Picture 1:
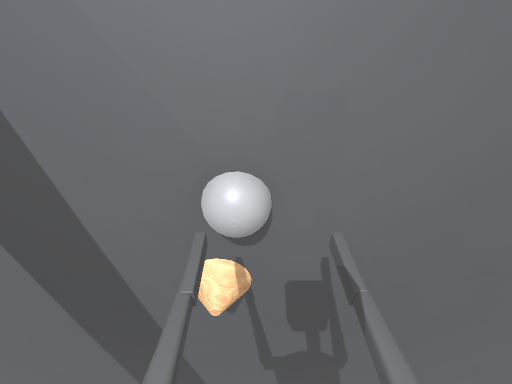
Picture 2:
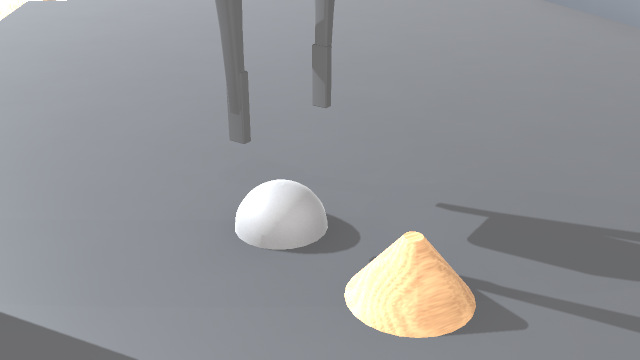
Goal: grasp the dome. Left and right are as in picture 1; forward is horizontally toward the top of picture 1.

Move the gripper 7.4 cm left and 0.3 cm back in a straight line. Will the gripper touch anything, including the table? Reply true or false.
false
